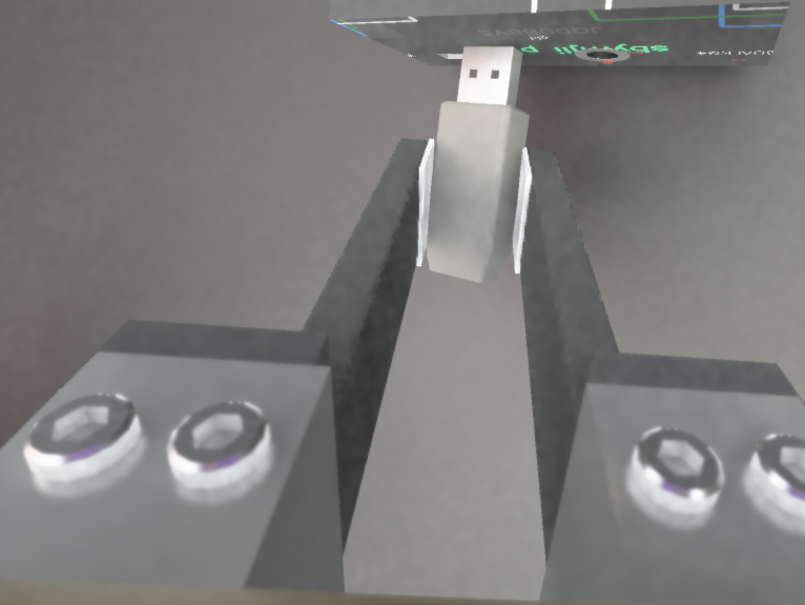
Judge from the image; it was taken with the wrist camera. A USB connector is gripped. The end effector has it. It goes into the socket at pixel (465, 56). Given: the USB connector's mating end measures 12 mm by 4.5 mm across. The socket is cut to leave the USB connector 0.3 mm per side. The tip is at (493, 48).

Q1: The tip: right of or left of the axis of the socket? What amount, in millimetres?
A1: Right, 6 mm

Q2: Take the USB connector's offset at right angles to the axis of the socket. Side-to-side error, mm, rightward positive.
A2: 6 mm

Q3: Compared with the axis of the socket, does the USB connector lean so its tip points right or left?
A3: Right

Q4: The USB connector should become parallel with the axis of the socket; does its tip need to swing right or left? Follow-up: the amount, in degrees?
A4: Left, 2.9°

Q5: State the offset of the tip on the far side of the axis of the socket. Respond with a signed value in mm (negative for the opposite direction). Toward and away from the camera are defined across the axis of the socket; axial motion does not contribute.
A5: -12

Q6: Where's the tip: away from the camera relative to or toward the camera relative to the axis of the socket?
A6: Toward

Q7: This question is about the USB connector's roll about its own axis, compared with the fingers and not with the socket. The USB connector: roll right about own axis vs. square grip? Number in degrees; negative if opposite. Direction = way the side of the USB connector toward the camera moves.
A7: -31.6

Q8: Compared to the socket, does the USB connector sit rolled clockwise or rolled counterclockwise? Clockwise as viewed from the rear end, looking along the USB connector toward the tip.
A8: Counterclockwise
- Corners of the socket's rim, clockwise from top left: (436, 53), (486, 53), (495, 58), (446, 58)
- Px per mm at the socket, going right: 4.4
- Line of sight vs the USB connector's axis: 76.9°
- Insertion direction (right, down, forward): [0.08, -0.99, -0.10]
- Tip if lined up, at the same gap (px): (465, 58)
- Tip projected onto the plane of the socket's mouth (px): (493, 46)
